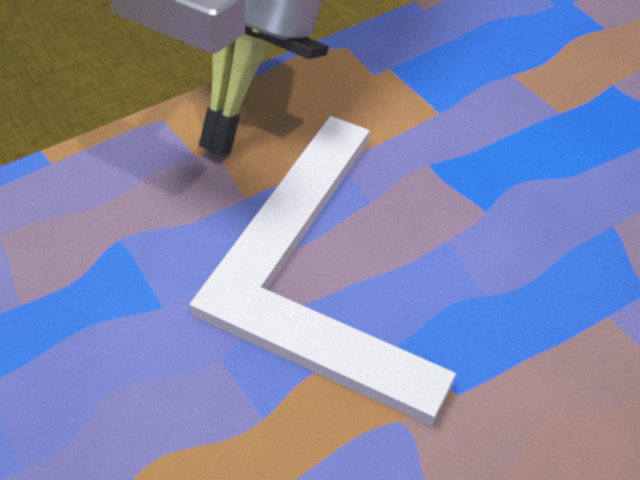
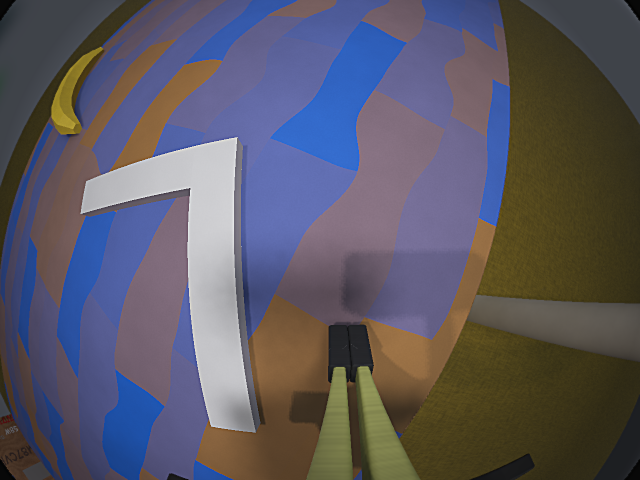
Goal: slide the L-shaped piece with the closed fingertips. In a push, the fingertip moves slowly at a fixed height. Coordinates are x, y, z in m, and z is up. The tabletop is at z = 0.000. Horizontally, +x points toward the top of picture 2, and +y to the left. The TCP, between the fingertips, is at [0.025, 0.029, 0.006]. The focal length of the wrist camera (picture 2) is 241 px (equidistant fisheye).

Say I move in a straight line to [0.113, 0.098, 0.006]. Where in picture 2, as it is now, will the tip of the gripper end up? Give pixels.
[220, 165]

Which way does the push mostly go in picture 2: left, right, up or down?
up

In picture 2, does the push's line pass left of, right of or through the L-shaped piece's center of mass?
Right of it

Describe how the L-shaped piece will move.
It slides, and turns counterclockwise by about 10° (seen from above).
